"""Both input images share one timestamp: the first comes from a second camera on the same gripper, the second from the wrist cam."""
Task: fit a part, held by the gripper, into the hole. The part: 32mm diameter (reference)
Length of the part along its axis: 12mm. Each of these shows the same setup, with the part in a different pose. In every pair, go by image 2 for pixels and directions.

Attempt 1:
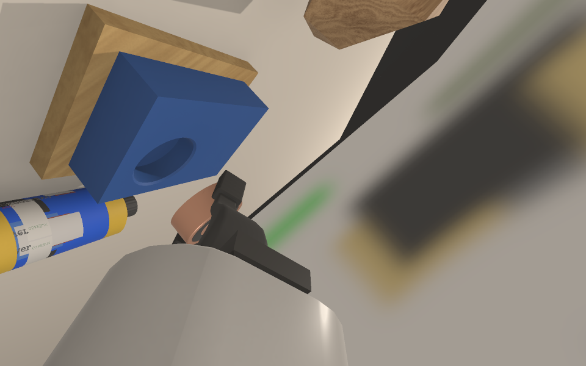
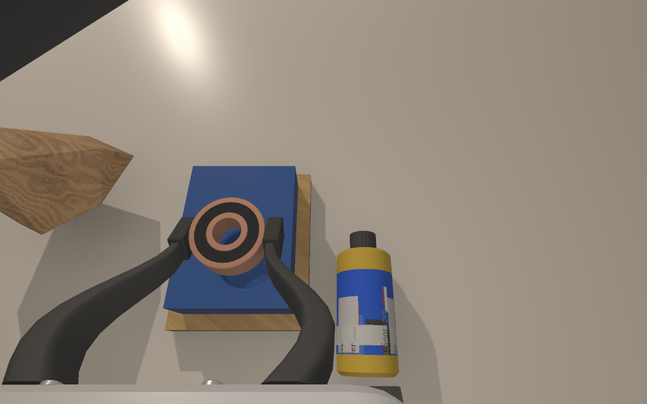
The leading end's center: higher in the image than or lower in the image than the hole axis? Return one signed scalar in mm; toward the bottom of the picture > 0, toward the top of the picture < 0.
0
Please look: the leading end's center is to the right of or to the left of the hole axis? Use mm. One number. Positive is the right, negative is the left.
0
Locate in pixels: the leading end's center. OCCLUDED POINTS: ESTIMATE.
(234, 240)

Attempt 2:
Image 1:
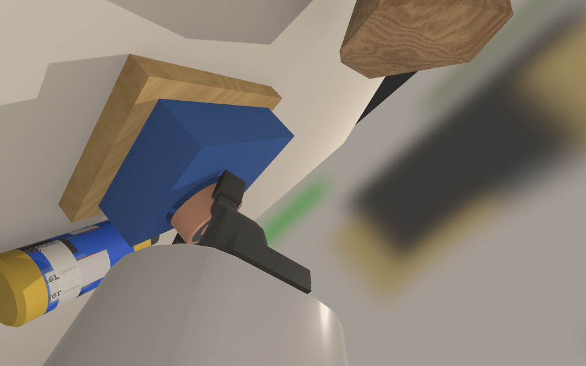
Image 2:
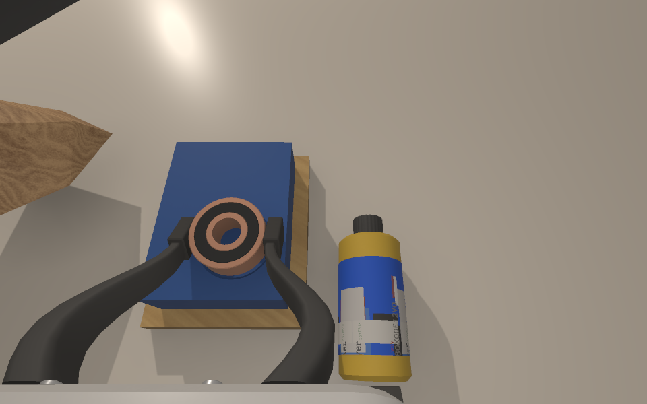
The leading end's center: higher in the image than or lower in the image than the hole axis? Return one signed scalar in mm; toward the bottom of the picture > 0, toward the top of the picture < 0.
0
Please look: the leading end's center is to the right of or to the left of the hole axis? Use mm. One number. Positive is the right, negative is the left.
0
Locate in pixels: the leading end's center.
(234, 240)

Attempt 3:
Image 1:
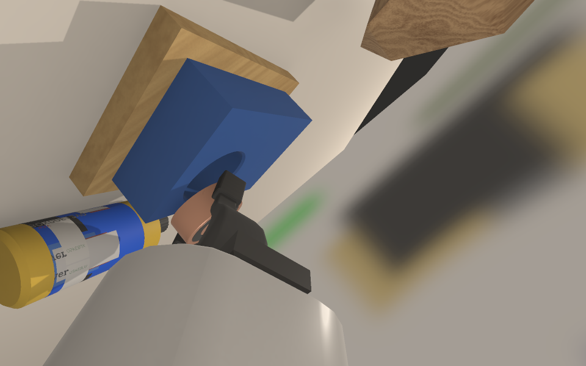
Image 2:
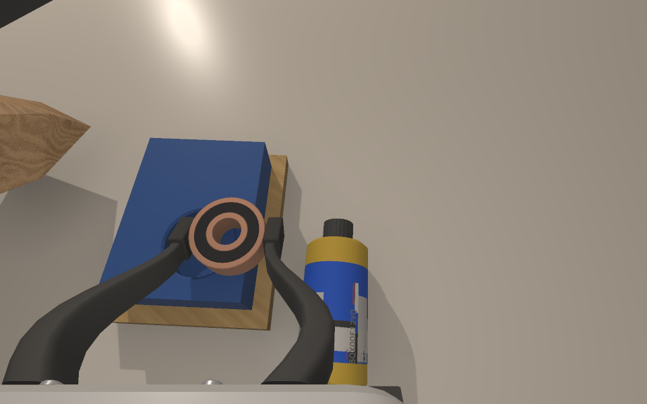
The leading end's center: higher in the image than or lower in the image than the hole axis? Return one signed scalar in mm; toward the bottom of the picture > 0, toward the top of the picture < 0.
0
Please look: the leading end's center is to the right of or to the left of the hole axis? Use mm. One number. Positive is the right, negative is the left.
17
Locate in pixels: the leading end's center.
(234, 240)

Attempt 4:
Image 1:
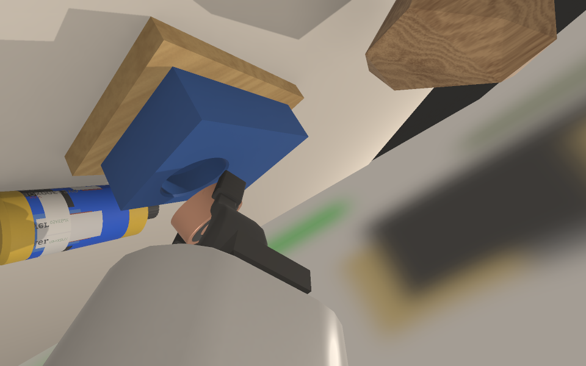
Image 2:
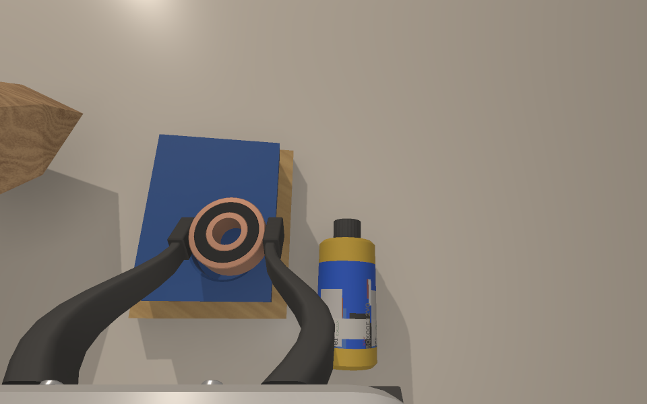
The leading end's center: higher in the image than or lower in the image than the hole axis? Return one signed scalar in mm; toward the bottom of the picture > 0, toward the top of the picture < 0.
0
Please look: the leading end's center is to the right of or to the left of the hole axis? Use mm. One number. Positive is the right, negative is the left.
6
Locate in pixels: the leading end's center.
(234, 240)

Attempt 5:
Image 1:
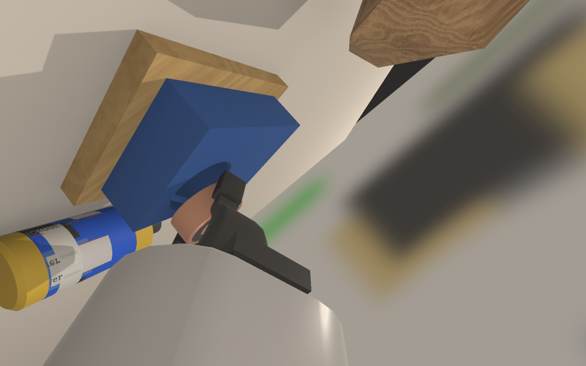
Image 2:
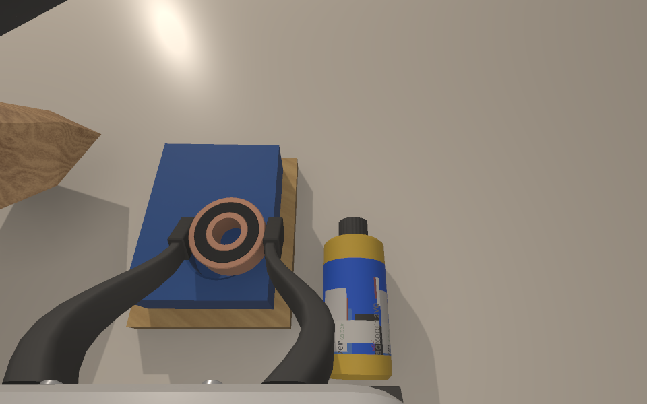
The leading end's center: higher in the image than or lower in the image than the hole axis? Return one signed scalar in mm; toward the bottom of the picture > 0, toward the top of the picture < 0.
0
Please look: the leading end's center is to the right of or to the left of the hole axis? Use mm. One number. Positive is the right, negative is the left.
7
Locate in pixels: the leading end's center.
(234, 240)
